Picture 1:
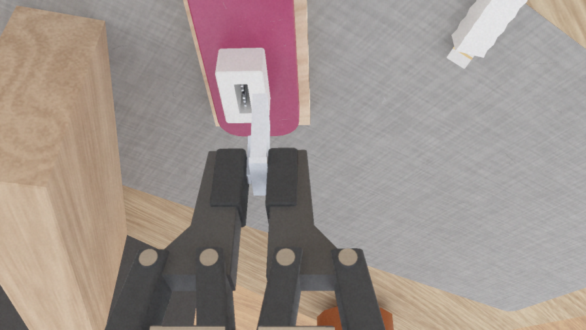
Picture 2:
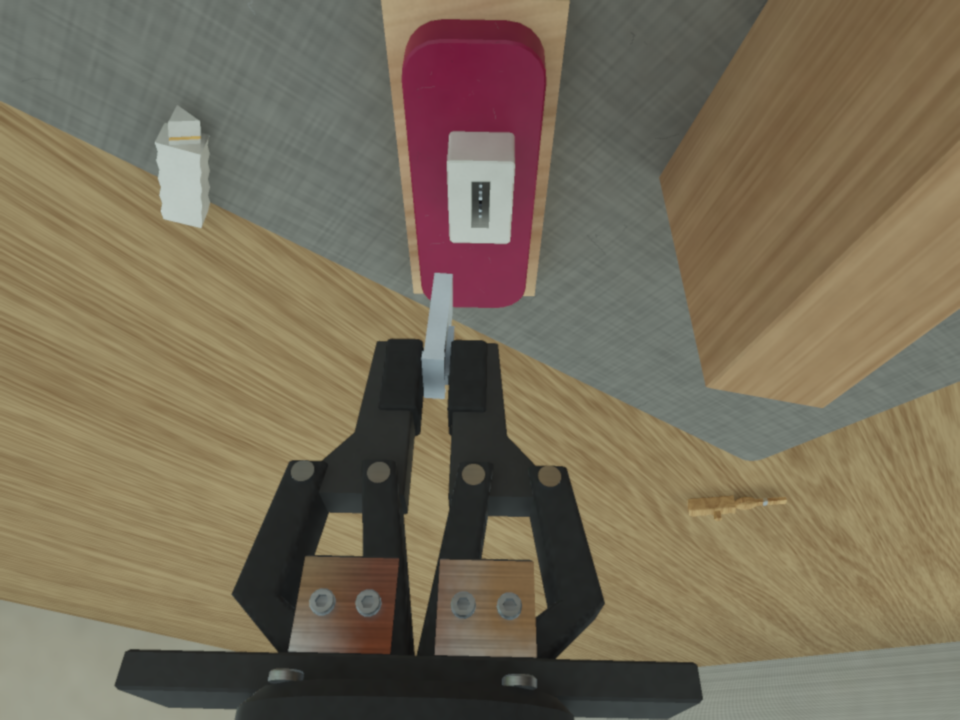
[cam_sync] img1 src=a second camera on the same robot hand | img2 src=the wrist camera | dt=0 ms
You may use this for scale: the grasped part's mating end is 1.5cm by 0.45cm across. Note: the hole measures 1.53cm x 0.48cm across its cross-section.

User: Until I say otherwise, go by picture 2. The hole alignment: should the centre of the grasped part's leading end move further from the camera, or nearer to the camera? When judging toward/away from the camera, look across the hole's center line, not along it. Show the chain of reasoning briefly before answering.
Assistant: Picture 2: tip at (444, 292), hole at (480, 205)
Picture 1: tip at (261, 109), hole at (243, 99)
Let g be the gap along the axis, d the offset away from picture 2's camera, and s the offset to the right in picture 2
s ≈ -8.2 mm
In picture 2 it looks 22.2 mm out along the axis: 0.65 g + 0.76 d + 0.03 s = 22.2
In picture 1 it looks 2.4 mm out along the axis: 0.74 g - 0.67 d + 0.1 s = 2.4
Solving: g = 17.5 mm, d = 14.5 mm
=> Nearer
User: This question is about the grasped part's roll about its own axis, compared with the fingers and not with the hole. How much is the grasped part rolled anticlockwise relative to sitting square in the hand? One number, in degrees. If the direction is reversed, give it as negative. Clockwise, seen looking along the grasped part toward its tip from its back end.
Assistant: -2
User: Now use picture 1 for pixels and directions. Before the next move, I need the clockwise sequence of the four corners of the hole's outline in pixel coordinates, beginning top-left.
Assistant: (233, 84), (247, 84), (252, 113), (239, 113)
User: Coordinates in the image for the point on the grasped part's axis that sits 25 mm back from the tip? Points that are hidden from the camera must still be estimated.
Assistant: (260, 173)
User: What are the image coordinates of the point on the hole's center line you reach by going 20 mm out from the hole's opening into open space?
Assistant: (238, 143)
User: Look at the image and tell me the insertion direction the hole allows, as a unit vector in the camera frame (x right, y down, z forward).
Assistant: [0.02, -0.81, 0.58]
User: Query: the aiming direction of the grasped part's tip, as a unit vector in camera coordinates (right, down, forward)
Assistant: [-0.02, -0.81, 0.59]
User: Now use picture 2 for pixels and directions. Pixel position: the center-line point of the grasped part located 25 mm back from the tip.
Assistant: (434, 372)
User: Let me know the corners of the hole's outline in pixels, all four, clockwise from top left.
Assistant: (470, 181), (490, 181), (489, 228), (471, 227)
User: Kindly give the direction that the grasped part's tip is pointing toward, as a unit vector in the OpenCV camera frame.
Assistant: [0.06, -0.81, 0.58]
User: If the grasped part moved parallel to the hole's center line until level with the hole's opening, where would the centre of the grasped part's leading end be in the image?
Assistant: (447, 244)
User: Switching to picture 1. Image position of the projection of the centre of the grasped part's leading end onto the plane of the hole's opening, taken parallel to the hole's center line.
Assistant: (264, 70)
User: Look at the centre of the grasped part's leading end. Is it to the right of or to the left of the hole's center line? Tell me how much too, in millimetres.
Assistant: Right, 6.4 mm
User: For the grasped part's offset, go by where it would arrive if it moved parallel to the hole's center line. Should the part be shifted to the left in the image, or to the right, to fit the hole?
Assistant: It should be shifted to the left.
